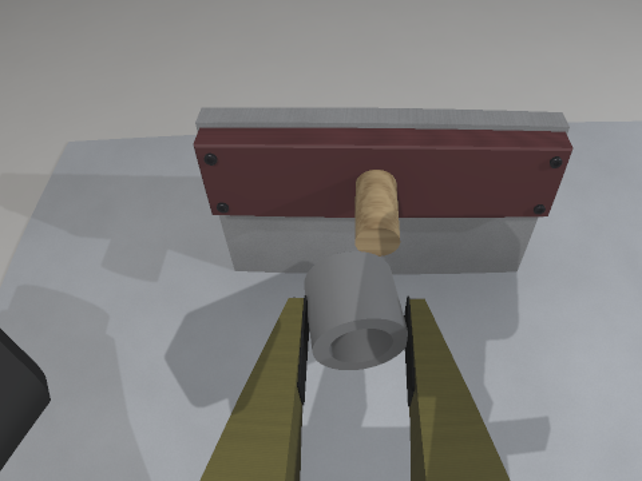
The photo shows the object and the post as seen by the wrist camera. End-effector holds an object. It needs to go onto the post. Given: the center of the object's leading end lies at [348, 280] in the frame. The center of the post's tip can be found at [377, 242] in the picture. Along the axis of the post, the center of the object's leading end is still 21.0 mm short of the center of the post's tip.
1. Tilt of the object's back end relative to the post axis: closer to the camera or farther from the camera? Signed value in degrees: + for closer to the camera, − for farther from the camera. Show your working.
If it were straight, the object would be seen about 55° from end-on
It's seen about 52° from end-on
Its back end leans 55 - 52 = 3° closer to the camera, so its leading end points farther from the camera
Answer: 3
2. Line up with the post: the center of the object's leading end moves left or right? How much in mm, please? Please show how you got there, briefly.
Leading end at [348, 280], post at [377, 242]
Gap along the axis ≈ 21.0 mm
Pushed straight on, it lands at [349, 221]
Its miss has a component of 28.2 px left
Scale that way ≈ 3.32 px/mm
Offset = 28.2 / 3.32 = 8.5 mm
Answer: right, 8.5 mm
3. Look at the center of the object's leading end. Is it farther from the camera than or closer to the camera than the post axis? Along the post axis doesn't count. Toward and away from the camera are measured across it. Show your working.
Leading end at [348, 280], post at [377, 242]
Gap along the axis ≈ 21.0 mm
Pushed straight on, it lands at [349, 221]
Its miss has a component of 20.9 px closer to the camera
Scale that way ≈ 2.14 px/mm
Offset = 20.9 / 2.14 = 9.8 mm
Answer: closer
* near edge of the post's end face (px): [378, 227]
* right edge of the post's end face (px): [400, 242]
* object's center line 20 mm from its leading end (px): [360, 342]
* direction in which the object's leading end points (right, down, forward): [-0.17, -0.60, 0.78]
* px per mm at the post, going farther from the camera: 2.0
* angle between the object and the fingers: 10°
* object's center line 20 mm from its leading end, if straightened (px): [346, 346]
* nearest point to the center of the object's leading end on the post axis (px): [379, 299]
